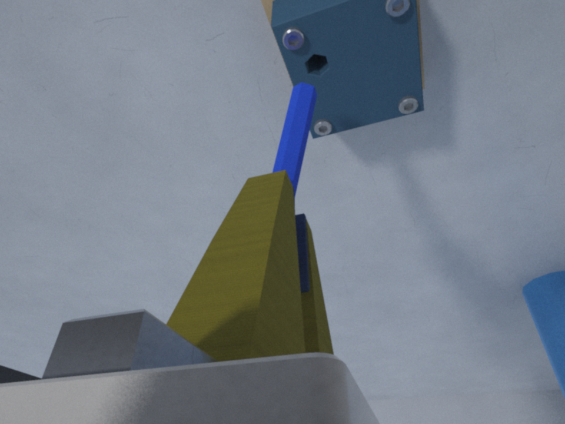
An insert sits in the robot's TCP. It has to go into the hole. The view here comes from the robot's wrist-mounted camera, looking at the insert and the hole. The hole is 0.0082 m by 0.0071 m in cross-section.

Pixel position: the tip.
(305, 90)

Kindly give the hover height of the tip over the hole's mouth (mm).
14

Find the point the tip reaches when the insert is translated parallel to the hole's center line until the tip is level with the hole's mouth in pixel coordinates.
(304, 67)

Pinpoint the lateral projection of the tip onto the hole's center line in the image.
(318, 89)

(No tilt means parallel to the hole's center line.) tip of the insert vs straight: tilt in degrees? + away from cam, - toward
-18°

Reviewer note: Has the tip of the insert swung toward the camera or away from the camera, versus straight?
The tip has swung 18° toward the camera.

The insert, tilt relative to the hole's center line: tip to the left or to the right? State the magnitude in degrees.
13° right
